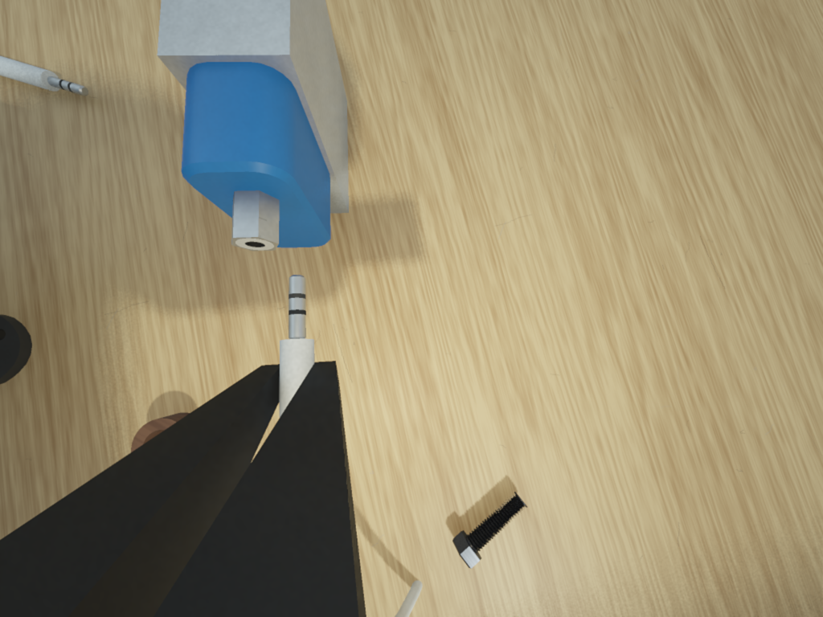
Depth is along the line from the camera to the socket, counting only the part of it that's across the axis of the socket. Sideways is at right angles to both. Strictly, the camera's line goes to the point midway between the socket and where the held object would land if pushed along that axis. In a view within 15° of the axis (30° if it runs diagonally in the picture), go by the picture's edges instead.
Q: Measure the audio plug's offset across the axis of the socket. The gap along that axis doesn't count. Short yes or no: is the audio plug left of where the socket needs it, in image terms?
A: No
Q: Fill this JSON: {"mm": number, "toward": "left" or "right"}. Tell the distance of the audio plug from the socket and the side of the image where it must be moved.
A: {"mm": 8.5, "toward": "left"}
